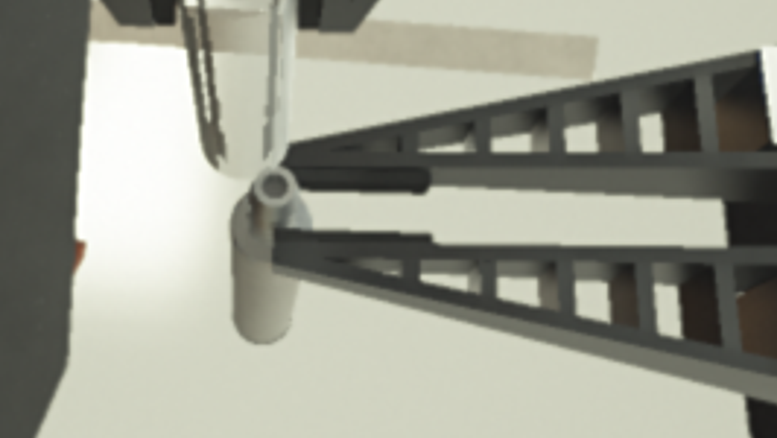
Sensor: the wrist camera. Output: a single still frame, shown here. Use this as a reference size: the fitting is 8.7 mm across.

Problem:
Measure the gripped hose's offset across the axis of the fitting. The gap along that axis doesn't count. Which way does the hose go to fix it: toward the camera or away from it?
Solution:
Toward the camera, 2.4 mm.

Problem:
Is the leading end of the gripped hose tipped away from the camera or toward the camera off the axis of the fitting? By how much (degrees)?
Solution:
toward, 0.8 deg

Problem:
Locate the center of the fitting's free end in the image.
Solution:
x=275, y=186

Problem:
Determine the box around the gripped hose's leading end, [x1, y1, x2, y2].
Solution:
[199, 96, 288, 180]

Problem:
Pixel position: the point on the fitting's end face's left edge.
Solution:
x=253, y=185

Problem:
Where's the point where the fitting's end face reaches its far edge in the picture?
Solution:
x=275, y=166

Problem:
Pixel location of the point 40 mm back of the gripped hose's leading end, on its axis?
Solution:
x=238, y=20

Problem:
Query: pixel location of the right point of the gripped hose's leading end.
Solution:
x=288, y=139

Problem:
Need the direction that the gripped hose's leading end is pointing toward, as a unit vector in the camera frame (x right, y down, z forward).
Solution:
[0.02, 0.35, 0.93]

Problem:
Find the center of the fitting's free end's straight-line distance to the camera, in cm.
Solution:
18.0 cm

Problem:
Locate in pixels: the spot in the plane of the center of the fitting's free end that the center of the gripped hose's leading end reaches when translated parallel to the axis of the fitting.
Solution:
x=243, y=170

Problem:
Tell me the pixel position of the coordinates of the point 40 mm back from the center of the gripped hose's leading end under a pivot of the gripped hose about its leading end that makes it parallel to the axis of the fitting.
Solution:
x=244, y=24
